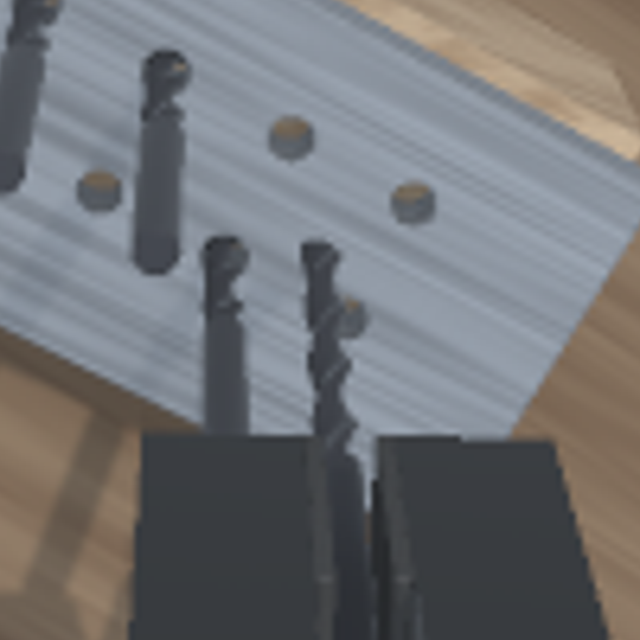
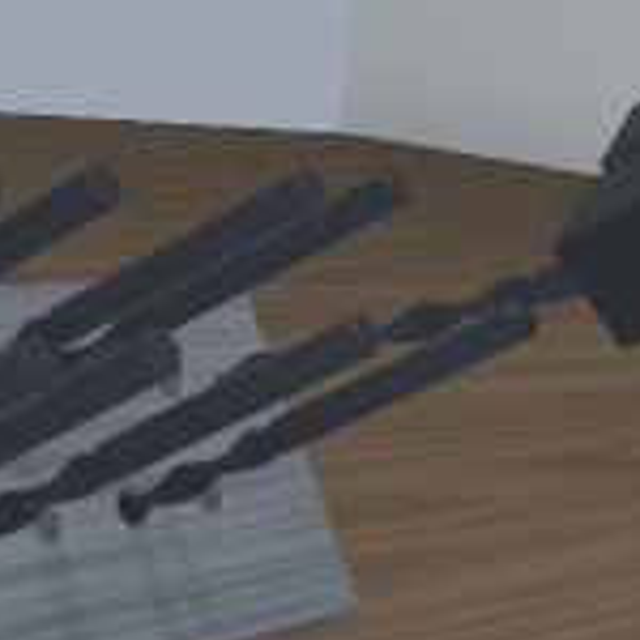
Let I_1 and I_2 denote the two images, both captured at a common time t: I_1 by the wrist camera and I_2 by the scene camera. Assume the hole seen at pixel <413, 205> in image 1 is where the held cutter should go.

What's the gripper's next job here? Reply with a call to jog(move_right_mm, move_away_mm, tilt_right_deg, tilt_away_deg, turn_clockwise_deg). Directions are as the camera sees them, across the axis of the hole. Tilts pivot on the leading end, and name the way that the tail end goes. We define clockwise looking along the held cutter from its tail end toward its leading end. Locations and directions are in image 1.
jog(7.7, 1.1, 1, -9, 0)

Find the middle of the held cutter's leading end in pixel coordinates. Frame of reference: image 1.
(322, 249)

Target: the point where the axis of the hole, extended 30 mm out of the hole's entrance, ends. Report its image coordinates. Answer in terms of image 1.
(439, 335)

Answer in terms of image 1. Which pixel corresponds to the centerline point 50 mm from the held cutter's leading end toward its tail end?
(349, 621)

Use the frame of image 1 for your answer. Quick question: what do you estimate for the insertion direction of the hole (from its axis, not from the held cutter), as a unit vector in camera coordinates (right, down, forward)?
[-0.07, -0.41, 0.91]

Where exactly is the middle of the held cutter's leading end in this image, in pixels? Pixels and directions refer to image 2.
(222, 381)

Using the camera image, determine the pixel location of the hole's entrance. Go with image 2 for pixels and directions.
(170, 380)

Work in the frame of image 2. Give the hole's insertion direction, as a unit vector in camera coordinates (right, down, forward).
[-0.74, 0.40, 0.55]

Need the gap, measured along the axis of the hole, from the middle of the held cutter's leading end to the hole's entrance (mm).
10.6 mm

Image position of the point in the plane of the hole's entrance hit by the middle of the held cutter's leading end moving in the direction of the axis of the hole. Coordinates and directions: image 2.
(138, 424)

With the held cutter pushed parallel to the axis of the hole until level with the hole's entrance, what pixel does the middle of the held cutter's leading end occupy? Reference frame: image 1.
(317, 207)

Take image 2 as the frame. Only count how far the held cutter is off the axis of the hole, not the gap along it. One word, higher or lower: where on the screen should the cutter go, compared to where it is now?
higher

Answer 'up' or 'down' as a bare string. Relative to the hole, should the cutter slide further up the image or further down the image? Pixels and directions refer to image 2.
up
